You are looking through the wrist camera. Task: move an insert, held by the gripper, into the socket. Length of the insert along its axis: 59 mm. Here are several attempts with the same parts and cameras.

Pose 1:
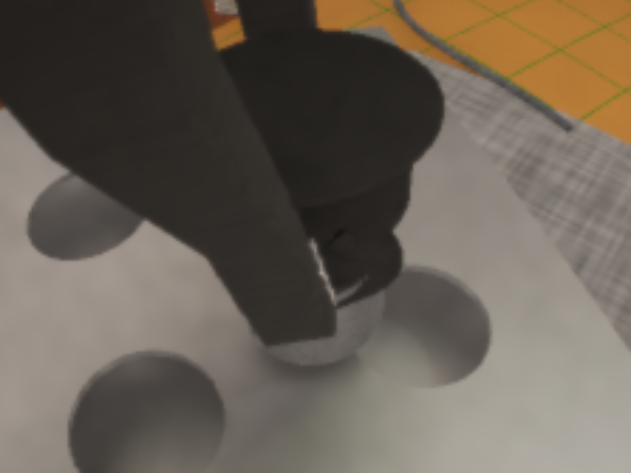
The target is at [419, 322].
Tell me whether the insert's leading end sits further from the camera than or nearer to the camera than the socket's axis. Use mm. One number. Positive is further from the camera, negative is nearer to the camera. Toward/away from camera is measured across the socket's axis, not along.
-4.2
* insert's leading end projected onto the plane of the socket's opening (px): [314, 318]

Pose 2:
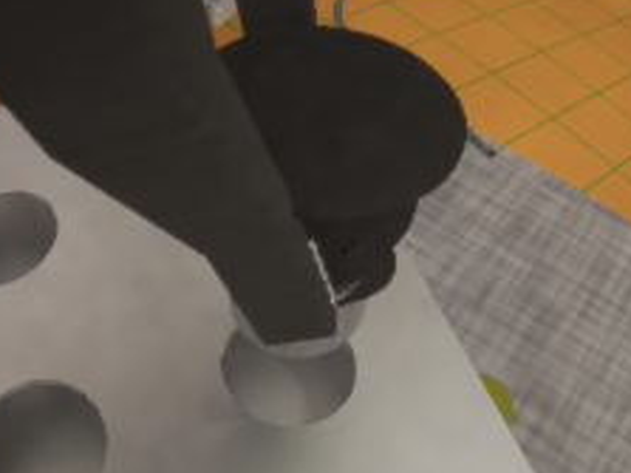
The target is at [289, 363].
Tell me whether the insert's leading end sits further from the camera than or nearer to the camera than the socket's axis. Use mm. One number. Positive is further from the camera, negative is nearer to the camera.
+2.5
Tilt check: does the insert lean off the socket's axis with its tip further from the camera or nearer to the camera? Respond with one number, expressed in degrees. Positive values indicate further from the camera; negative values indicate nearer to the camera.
+2
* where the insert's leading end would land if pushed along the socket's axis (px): [286, 353]

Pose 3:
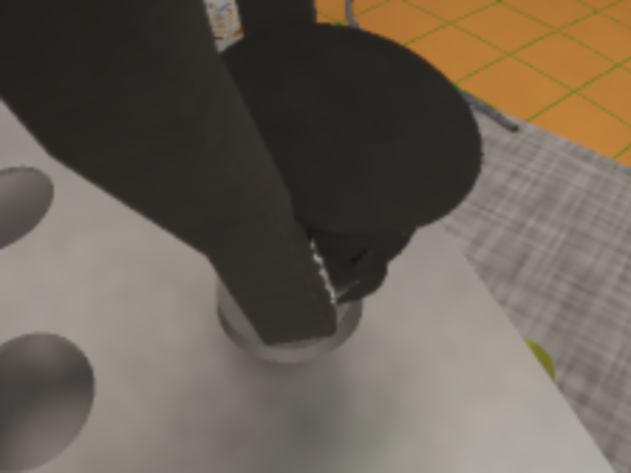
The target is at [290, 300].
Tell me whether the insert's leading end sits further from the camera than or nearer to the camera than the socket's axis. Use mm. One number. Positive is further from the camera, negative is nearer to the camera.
-2.0
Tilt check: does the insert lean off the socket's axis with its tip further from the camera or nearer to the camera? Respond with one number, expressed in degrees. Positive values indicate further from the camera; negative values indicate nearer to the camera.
+8
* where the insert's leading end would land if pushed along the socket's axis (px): [282, 307]
